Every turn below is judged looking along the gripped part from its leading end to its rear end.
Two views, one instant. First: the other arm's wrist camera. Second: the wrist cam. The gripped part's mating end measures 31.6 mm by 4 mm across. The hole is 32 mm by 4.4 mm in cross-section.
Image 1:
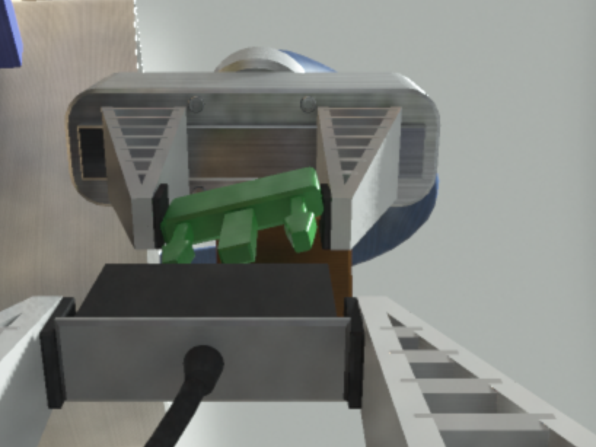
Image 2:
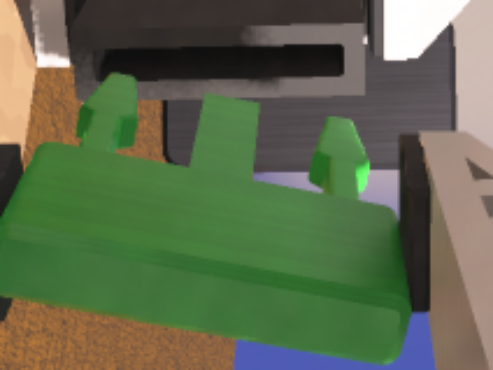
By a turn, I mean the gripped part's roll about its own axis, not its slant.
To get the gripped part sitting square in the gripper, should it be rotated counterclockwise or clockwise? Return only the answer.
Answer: clockwise
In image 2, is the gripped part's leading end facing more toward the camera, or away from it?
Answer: away
